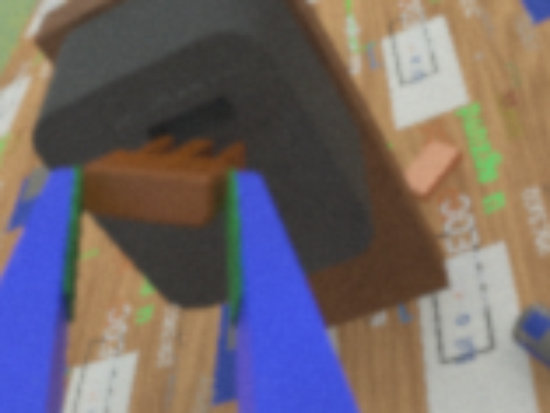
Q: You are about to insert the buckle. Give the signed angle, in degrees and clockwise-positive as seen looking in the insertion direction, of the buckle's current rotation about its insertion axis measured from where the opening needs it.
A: +28°

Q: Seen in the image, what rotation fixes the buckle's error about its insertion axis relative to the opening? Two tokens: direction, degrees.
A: anticlockwise 28

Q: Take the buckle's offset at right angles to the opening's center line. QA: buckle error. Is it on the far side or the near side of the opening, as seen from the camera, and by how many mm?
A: Far side, 5.5 mm

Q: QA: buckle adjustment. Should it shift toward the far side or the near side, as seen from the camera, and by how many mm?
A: Near side, 5.5 mm

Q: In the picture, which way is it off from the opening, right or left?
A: right

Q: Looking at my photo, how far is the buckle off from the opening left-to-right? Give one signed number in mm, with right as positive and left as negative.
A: +3.6 mm

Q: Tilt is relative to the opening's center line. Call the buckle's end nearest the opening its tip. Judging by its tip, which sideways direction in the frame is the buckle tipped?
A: Right

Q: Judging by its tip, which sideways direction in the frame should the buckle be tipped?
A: Left

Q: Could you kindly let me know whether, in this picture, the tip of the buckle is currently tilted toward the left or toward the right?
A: The tip is tilted toward the right.

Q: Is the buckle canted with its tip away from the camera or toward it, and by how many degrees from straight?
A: Tip away from the camera, 27°

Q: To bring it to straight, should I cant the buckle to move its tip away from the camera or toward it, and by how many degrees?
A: Tip toward the camera, 27°
